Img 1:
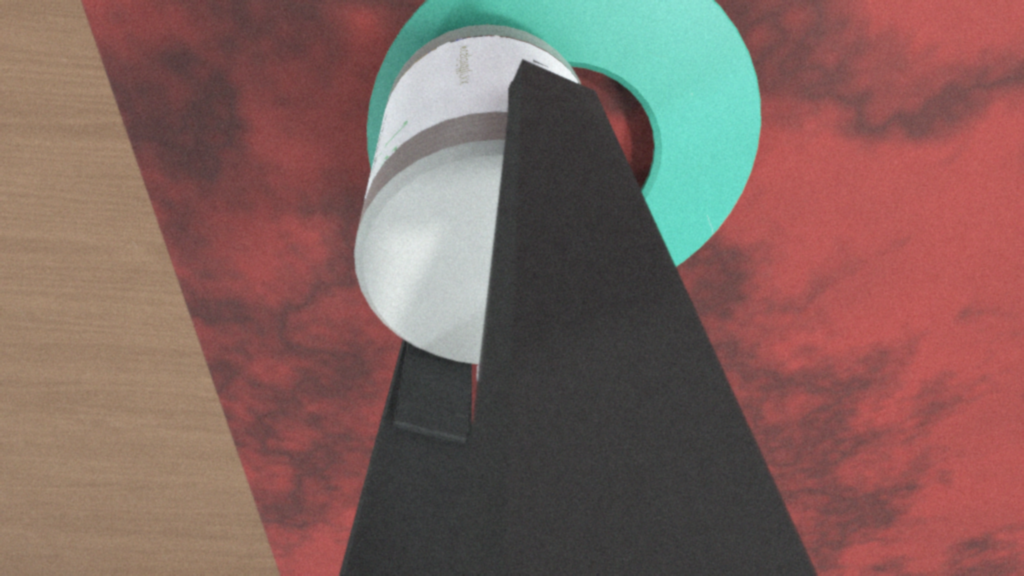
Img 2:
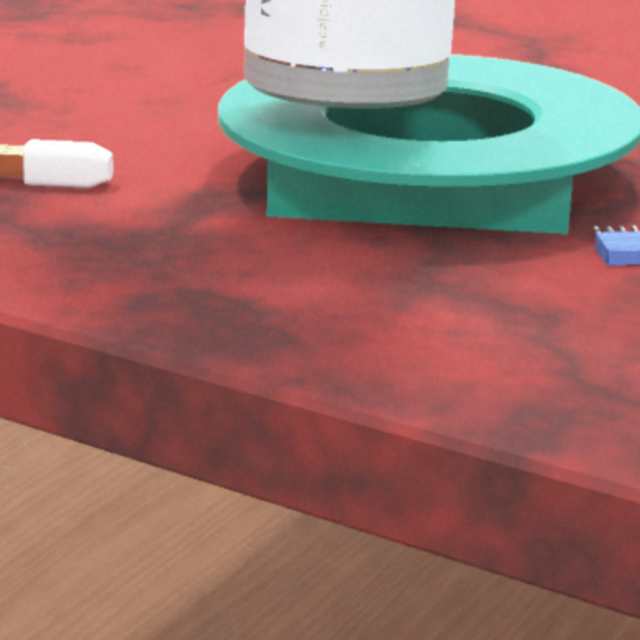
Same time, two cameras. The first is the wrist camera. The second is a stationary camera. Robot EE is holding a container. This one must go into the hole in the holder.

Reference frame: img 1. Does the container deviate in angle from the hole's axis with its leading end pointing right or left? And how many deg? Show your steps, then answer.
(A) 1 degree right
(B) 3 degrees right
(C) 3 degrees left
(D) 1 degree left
Leading end at (487, 126)
30 mm back along its center line: (491, 178)
If it were straight, that would be at (484, 178)
The difference has a component of 7.1 px right
At about 3.9 px/mm, that's 7.1 / 3.9 = 1.8 mm
Its rear end leans asin(1.8 / 30) = 3° that way, so its leading end points left
Answer: C
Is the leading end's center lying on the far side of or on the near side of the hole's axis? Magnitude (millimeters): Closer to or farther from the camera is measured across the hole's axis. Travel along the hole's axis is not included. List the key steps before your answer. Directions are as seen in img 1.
Img 1: leading end at (487, 126), hole at (559, 162)
Img 2: leading end at (345, 86), hole at (430, 108)
Let g be the gap along the axis, d the offset away from img 1's camera, and s the offset to the right in img 1
s ≈ -21.7 mm
In img 1 it looks -13.5 mm out along the axis: 0.48 g + 0.87 d + 0.1 s = -13.5
In img 2 it looks 5.5 mm out along the axis: 0.96 g - 0.09 d + 0.26 s = 5.5
Solving: g = 9.9 mm, d = -18.5 mm
Answer: Near side, 18.5 mm
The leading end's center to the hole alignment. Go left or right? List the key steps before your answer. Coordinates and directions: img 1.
Leading end at (487, 126), hole at (559, 162)
Gap along the axis ≈ 9.9 mm
Pushed straight in, it lands at (488, 112)
Its miss has a component of 68.7 px left
Scale that way ≈ 3.16 px/mm
Offset = 68.7 / 3.16 = 21.7 mm
Answer: Right
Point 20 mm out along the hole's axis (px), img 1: (563, 195)
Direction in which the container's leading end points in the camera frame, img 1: [-0.07, -0.64, 0.77]
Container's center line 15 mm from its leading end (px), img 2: (348, 33)
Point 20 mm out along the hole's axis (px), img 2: (433, 41)
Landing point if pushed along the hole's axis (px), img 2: (344, 119)
